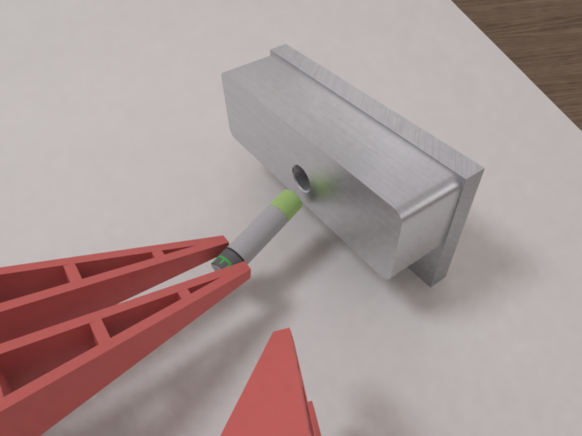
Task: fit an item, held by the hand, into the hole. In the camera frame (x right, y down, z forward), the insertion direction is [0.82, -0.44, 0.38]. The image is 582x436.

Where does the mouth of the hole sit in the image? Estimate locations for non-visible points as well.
(301, 178)
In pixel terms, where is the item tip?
(293, 198)
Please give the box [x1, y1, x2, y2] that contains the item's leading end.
[283, 189, 302, 207]
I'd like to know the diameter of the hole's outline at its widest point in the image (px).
28
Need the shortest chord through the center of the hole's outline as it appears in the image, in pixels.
12
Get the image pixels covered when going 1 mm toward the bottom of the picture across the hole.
2.5
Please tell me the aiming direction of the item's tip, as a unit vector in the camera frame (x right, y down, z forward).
[0.63, -0.67, 0.40]
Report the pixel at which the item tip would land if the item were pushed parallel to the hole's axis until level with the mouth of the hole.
(301, 194)
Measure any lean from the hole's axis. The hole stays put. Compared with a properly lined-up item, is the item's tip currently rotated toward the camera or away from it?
The tip is rotated 4° away from the camera.
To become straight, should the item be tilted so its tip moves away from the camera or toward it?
It should be tilted so its tip moves toward the camera.
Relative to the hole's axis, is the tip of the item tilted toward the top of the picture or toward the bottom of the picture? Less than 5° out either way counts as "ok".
Up
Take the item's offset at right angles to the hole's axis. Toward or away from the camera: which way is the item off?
Away from the camera
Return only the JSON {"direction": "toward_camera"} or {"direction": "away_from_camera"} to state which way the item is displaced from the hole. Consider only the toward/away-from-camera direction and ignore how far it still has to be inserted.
{"direction": "away_from_camera"}
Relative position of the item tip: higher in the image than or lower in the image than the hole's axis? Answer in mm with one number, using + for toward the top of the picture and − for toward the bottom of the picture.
-5.8
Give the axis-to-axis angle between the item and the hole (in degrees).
17
